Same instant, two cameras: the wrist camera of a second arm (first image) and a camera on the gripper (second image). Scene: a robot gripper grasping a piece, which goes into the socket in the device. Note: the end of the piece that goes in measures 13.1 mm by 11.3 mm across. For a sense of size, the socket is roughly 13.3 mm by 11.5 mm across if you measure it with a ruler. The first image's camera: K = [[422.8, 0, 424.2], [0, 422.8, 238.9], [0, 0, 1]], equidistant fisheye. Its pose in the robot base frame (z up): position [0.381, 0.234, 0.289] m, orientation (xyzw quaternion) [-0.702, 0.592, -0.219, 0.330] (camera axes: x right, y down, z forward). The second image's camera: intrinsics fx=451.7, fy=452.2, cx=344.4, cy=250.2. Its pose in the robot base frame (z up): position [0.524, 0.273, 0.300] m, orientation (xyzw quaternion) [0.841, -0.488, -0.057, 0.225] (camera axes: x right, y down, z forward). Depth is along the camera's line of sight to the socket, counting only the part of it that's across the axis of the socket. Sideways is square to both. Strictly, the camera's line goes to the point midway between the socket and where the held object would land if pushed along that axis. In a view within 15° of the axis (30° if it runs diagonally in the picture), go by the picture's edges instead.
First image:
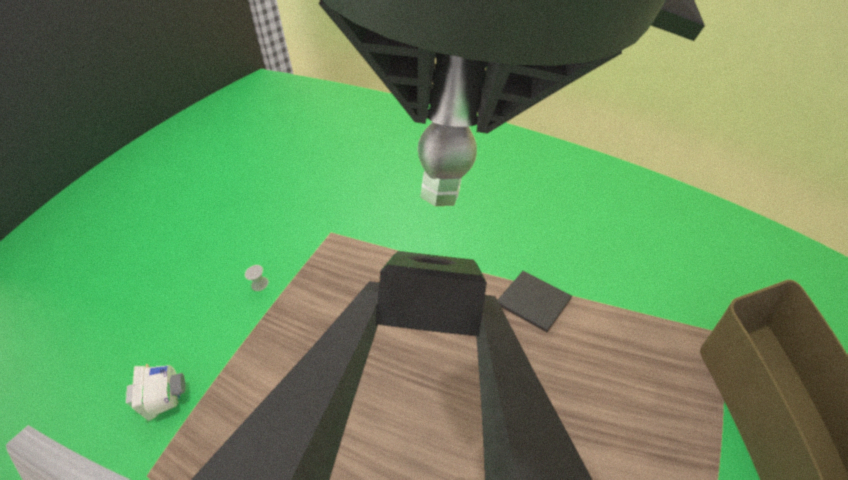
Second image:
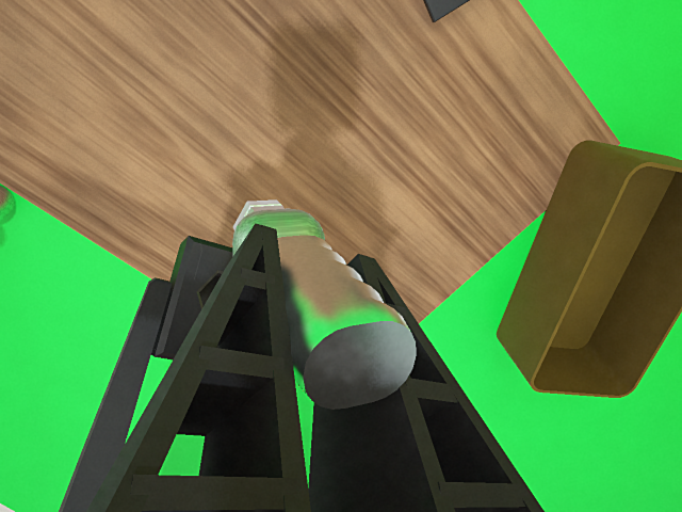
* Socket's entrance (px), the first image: x=432, y=260
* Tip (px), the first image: x=439, y=197
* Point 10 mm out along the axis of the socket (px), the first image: x=436, y=226
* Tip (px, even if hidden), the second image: x=261, y=224
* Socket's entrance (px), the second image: x=226, y=298
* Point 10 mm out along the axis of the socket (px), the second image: x=236, y=296
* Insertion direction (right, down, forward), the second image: [-0.46, 0.14, 0.88]
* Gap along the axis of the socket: 18.1 mm
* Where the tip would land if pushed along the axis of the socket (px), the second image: x=241, y=237
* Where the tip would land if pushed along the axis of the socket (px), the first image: x=433, y=252

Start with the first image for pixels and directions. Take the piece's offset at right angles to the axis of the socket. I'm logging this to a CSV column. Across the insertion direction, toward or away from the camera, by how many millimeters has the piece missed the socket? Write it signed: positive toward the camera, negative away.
-16.2

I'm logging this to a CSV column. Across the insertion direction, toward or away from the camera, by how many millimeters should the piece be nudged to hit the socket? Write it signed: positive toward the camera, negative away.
16.2

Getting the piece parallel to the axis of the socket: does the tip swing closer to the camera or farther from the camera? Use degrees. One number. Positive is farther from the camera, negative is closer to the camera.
-28

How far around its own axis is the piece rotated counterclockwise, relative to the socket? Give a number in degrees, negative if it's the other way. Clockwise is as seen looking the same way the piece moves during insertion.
+22

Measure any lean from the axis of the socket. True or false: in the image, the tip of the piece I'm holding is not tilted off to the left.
False

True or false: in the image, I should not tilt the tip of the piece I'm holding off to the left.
True

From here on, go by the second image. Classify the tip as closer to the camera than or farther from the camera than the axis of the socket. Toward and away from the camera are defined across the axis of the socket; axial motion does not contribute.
Farther

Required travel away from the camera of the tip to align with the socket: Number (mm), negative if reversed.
-9.9
